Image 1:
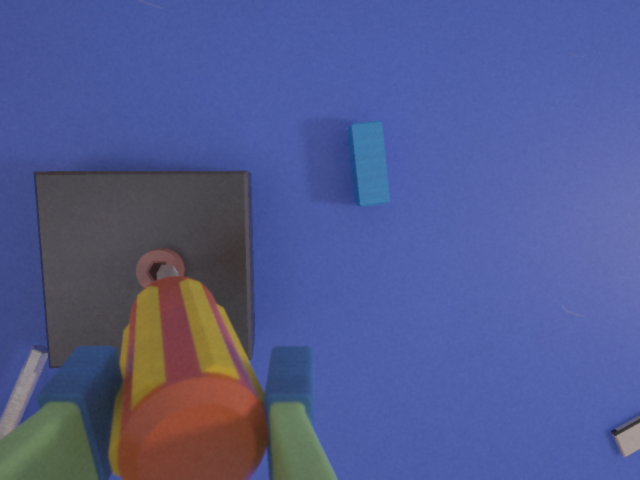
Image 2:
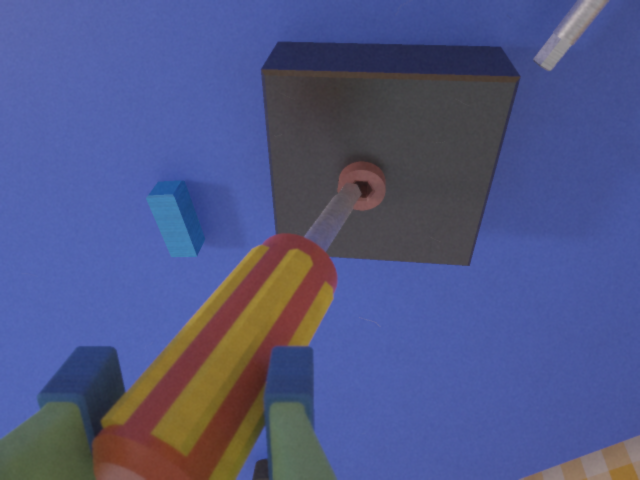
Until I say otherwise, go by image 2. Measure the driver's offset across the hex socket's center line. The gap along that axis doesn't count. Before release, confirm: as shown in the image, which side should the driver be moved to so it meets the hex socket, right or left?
Right

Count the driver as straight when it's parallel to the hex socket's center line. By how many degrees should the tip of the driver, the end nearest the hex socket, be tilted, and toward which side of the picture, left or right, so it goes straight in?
15° to the left

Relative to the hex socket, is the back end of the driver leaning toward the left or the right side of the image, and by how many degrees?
Toward the left side, 15 degrees

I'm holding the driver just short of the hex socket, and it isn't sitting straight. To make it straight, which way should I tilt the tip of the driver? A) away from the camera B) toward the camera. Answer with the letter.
B

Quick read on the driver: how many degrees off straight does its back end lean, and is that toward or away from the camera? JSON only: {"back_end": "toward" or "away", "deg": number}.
{"back_end": "toward", "deg": 4}
